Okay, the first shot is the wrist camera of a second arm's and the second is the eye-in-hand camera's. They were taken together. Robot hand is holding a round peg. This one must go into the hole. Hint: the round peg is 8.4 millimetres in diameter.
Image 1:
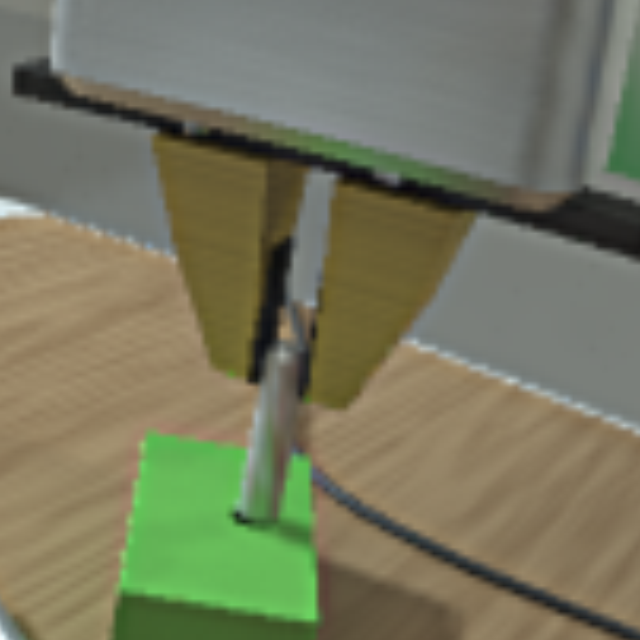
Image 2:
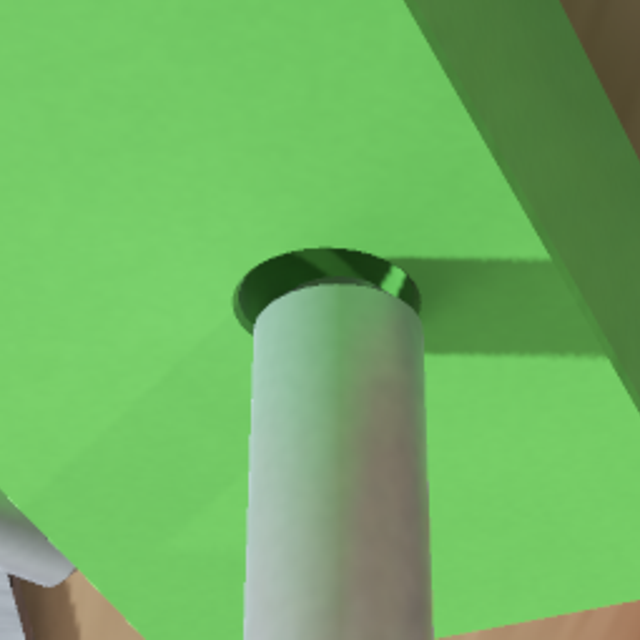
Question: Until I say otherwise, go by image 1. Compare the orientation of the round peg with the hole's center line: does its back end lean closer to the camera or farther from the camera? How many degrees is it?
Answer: 0 deg
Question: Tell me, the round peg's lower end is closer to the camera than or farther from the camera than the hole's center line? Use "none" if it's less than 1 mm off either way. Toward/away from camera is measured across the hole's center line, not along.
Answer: none
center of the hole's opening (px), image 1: (254, 517)
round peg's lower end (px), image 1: (257, 517)
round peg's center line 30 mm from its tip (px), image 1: (284, 374)
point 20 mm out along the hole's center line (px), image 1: (272, 423)
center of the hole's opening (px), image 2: (326, 303)
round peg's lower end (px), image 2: (338, 308)
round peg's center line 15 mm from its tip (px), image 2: (338, 597)
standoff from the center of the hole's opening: 0.2 mm
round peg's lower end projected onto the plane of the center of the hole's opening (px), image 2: (338, 306)
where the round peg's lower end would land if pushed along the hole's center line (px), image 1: (257, 518)
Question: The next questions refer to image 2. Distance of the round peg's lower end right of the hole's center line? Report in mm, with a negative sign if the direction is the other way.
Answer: 0.6
